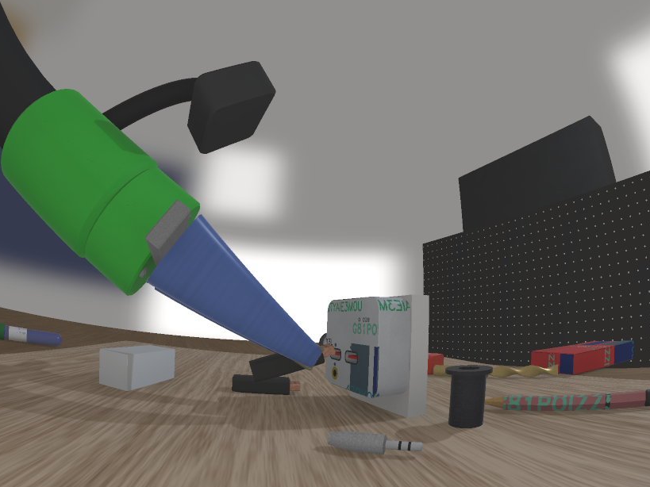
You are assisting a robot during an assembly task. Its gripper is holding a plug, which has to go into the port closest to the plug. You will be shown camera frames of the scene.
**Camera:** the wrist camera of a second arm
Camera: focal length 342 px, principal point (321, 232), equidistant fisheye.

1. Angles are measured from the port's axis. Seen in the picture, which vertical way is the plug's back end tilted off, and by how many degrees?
Down, 17°
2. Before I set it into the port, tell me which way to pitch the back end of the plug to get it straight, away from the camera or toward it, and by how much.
Toward the camera by 13°
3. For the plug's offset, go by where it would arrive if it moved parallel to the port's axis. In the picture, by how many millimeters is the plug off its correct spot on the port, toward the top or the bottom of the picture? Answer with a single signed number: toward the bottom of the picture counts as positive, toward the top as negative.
-5 mm
